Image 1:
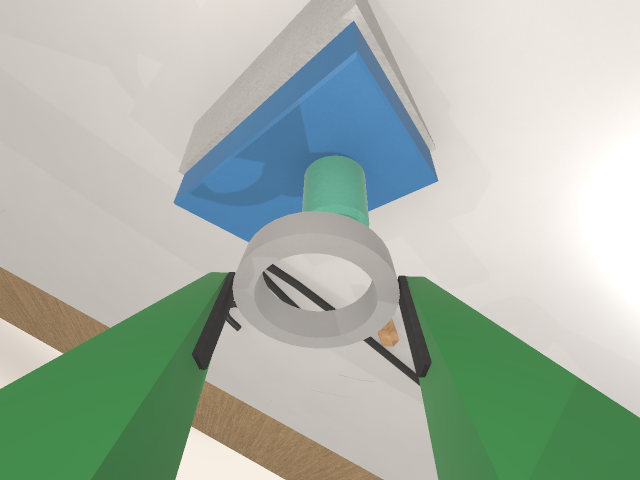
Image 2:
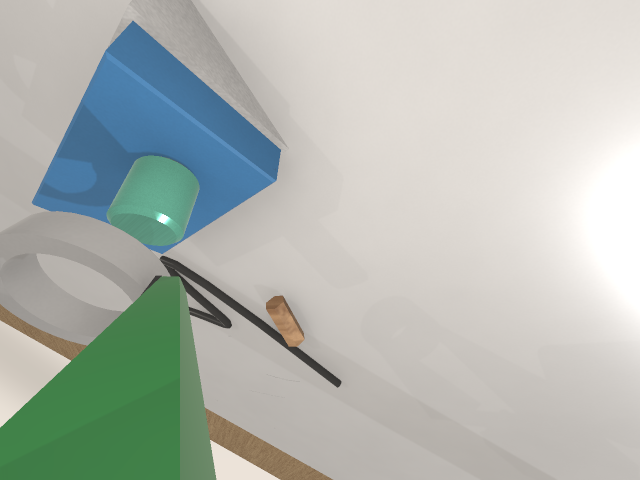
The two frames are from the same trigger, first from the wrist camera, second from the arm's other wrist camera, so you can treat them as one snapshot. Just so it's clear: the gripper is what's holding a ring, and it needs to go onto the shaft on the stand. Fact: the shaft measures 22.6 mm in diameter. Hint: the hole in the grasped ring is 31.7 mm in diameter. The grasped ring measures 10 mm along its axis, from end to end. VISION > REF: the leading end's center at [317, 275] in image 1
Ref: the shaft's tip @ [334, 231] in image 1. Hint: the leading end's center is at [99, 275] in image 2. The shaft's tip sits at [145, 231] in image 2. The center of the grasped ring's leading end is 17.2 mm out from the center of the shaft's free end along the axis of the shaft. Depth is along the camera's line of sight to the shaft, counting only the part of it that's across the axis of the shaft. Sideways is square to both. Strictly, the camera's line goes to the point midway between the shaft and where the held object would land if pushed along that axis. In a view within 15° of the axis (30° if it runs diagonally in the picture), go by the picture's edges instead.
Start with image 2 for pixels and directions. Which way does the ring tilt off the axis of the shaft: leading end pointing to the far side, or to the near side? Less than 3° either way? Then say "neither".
far side
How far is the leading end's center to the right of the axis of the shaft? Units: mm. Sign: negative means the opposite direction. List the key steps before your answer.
Leading end at [99, 275], shaft at [145, 231]
Gap along the axis ≈ 17.2 mm
Pushed straight on, it lands at [123, 225]
Its miss has a component of 21.7 px left
Scale that way ≈ 3.68 px/mm
Offset = 21.7 / 3.68 = 5.9 mm
So: -5.9
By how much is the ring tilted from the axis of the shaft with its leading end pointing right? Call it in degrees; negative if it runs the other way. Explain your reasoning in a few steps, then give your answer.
Leading end at [99, 275]
10 mm back along its center line: [72, 302]
If it were straight, that would be at [82, 309]
The difference has a component of 12.3 px left
At about 4.83 px/mm, that's 12.3 / 4.83 = 2.5 mm
Its rear end leans asin(2.5 / 10) = 14° that way, so its leading end points right
So: 14
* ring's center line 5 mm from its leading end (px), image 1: [316, 287]
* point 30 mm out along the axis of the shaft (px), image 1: [335, 323]
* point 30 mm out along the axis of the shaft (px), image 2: [104, 323]
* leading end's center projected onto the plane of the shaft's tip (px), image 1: [318, 225]
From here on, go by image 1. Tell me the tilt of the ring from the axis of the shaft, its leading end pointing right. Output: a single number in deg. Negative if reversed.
1
